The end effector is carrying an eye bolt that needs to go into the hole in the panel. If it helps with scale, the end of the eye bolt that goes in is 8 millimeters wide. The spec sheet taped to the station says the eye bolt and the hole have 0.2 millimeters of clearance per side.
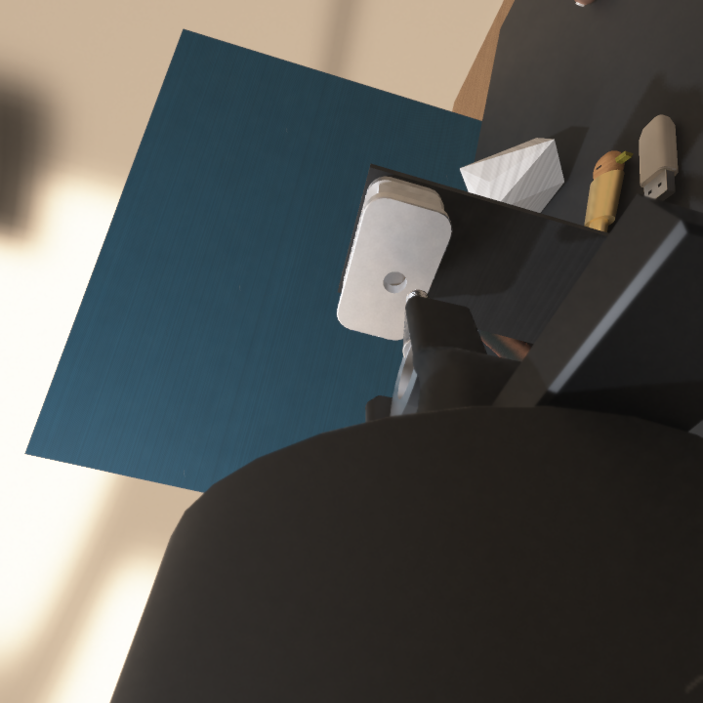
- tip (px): (417, 299)
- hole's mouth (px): (394, 282)
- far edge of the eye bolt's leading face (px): (418, 310)
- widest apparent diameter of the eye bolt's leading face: 23 px
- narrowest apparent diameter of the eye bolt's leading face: 21 px
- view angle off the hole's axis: 25°
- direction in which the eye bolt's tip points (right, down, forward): [0.14, -0.50, 0.85]
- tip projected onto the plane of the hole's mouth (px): (415, 285)
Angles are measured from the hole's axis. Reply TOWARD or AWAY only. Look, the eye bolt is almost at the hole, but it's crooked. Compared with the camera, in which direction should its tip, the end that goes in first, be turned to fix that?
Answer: TOWARD
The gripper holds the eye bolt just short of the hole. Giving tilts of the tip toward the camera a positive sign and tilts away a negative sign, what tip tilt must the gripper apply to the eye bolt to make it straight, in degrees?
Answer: +5°
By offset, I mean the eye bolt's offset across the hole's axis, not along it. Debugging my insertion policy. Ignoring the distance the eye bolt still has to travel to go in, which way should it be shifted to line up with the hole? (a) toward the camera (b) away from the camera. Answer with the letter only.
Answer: a
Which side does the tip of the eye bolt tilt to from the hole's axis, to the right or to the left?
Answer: right
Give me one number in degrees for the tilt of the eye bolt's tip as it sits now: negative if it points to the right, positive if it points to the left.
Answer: -3°
